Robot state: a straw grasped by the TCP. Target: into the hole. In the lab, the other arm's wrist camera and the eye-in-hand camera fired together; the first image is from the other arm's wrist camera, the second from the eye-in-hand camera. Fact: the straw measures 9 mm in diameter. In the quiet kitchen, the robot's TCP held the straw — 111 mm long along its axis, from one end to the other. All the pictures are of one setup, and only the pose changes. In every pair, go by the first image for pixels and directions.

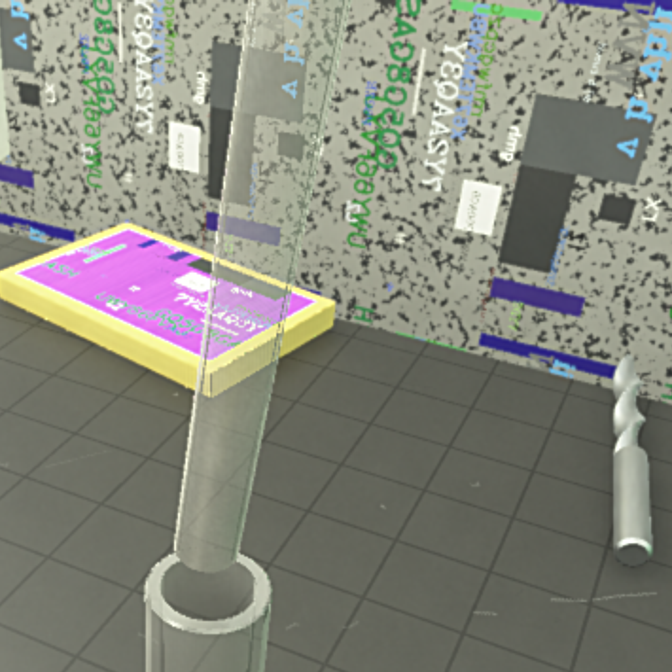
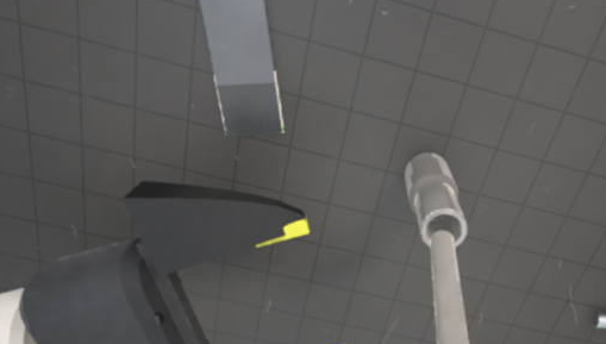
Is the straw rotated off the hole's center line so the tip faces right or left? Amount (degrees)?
Left, 5°

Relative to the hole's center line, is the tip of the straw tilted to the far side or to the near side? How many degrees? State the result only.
Far side, 5°

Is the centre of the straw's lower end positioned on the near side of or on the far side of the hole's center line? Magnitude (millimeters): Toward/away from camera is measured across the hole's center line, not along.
Near side, 2 mm

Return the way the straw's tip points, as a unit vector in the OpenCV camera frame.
[-0.13, 0.72, 0.68]

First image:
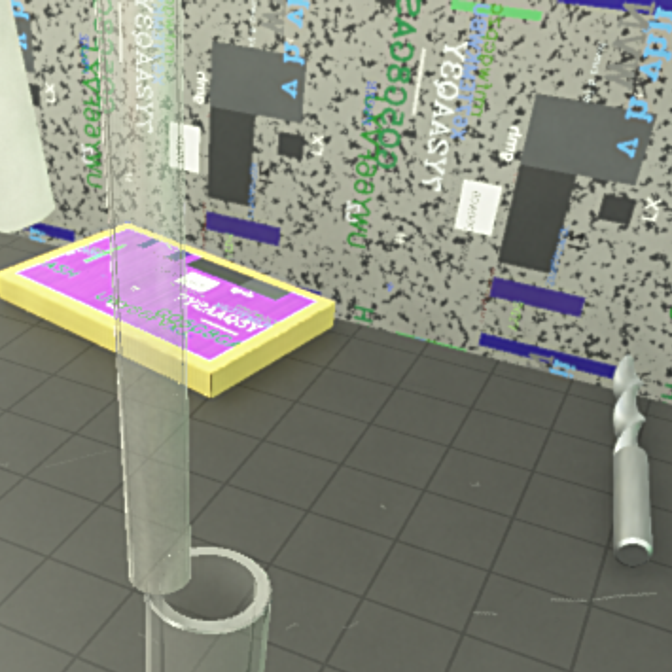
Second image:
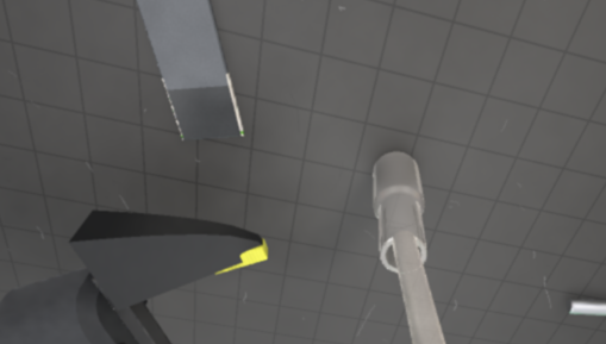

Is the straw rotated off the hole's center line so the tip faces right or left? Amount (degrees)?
Right, 2°

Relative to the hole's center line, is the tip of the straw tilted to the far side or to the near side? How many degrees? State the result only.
Near side, 5°

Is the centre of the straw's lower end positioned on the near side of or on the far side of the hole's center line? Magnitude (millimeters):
Far side, 2 mm

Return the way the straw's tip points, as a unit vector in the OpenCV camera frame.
[0.00, 0.83, 0.55]

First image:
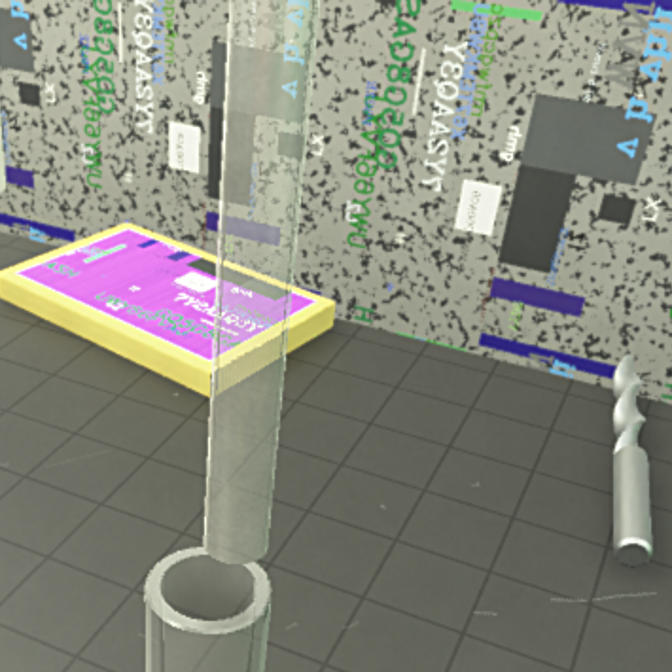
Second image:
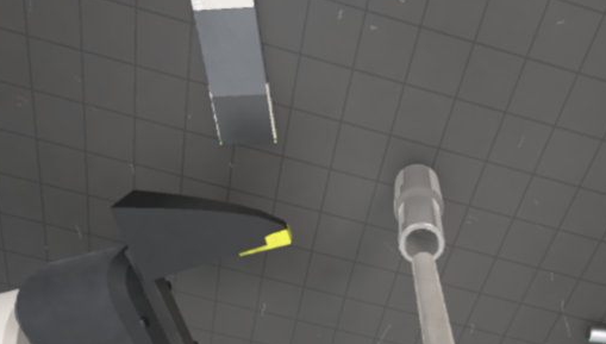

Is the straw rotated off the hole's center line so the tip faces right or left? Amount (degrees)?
0°

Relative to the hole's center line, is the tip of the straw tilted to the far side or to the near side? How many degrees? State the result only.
Near side, 3°

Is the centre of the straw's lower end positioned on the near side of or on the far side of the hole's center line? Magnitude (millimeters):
0 mm

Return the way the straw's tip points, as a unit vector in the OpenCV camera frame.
[-0.05, 0.82, 0.58]

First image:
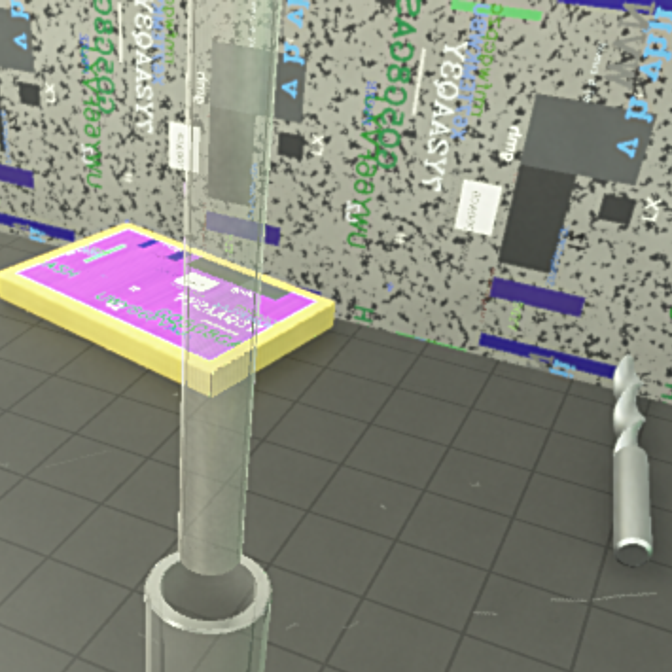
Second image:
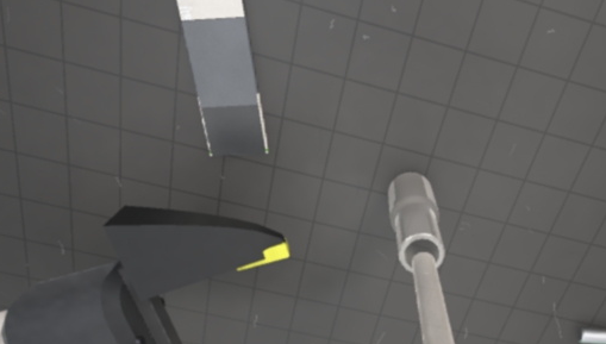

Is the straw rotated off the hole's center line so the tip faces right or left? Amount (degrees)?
0°

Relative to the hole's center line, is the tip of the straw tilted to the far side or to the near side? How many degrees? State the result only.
0°

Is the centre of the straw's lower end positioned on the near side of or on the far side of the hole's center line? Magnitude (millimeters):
0 mm

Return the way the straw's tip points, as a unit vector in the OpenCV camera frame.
[-0.04, 0.78, 0.62]

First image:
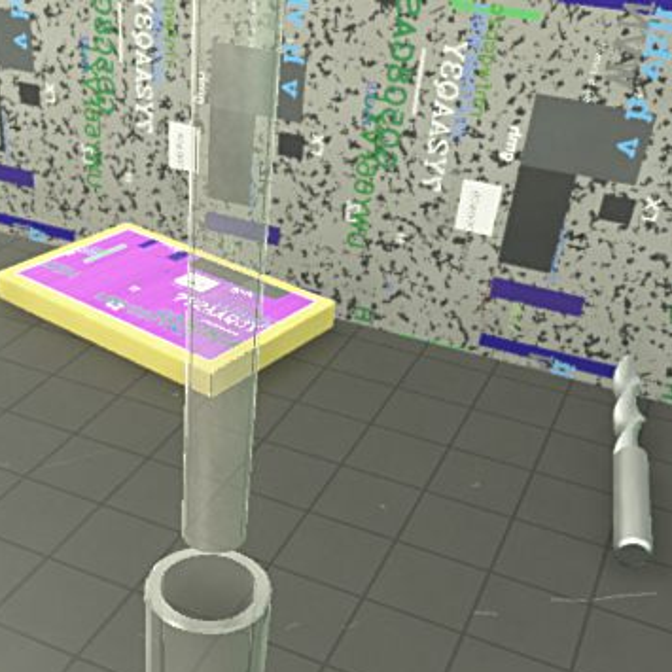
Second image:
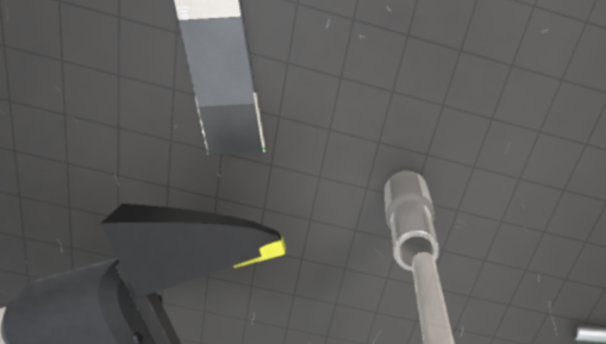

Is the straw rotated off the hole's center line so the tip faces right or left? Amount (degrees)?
0°

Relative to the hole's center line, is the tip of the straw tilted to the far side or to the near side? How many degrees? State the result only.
0°

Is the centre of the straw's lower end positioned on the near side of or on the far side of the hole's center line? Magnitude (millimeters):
Far side, 2 mm

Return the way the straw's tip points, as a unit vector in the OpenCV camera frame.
[-0.04, 0.78, 0.62]

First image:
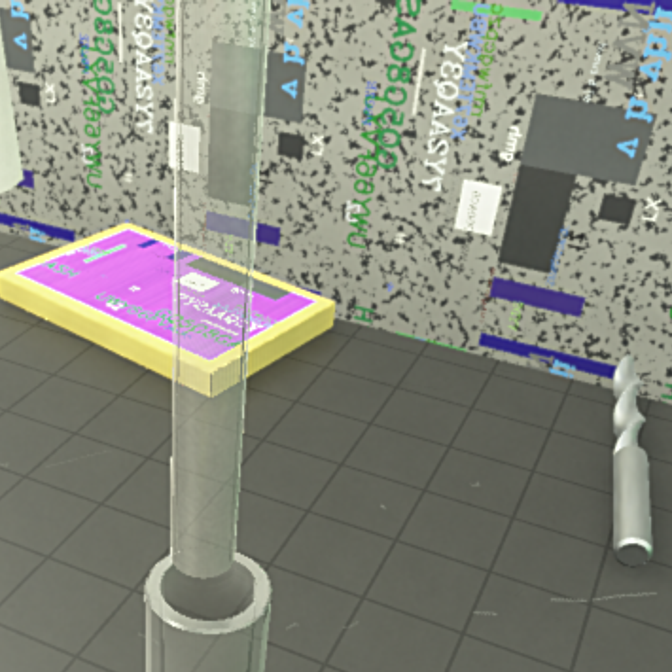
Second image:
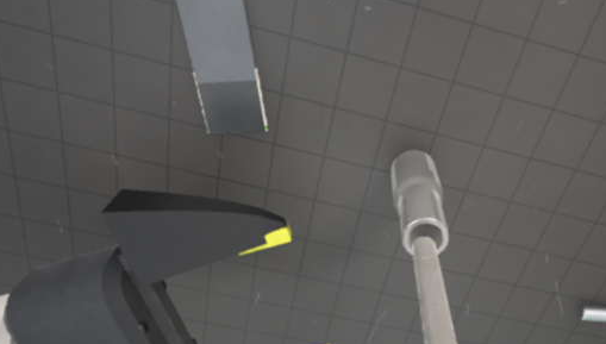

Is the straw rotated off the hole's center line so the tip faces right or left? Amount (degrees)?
0°

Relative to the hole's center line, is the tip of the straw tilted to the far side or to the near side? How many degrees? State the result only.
0°

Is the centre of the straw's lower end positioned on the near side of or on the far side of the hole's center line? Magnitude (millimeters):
Near side, 1 mm

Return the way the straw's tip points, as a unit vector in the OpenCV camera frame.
[-0.04, 0.79, 0.62]
